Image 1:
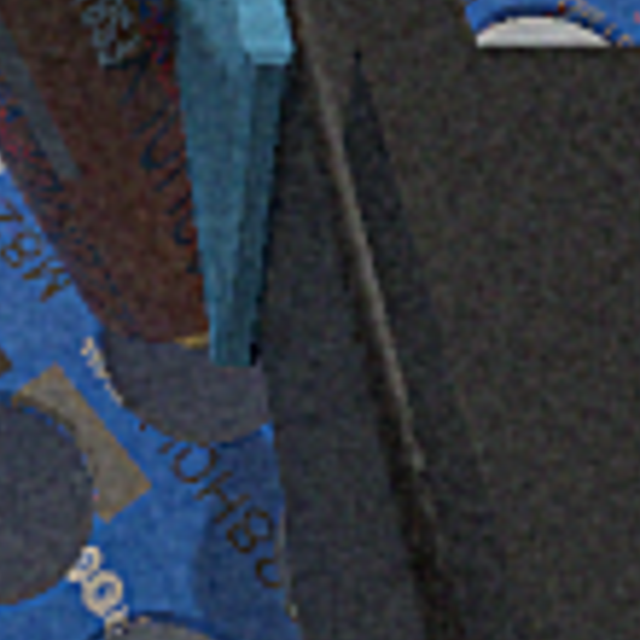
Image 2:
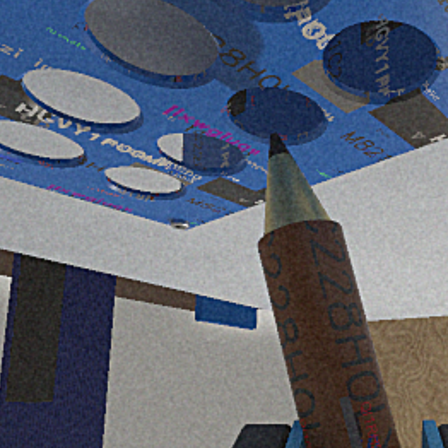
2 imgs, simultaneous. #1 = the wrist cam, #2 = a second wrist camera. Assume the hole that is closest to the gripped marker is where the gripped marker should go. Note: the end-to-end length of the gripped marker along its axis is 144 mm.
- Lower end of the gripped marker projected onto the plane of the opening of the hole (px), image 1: (200, 358)
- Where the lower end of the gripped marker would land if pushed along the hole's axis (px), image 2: (274, 115)
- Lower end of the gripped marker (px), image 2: (274, 135)
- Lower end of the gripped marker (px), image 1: (204, 343)
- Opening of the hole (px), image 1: (199, 345)
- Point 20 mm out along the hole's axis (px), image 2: (272, 222)
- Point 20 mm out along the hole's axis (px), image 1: (221, 255)
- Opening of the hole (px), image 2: (275, 119)
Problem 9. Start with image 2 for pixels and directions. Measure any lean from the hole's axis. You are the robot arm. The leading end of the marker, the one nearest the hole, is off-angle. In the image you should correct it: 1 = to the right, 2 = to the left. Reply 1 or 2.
1
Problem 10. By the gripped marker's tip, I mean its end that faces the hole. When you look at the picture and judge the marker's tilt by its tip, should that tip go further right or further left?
The tip should go further right.
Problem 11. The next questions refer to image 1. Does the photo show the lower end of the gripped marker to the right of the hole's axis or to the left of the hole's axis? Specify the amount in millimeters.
0 mm
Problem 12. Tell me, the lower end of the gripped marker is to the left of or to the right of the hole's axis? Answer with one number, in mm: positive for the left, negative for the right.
0
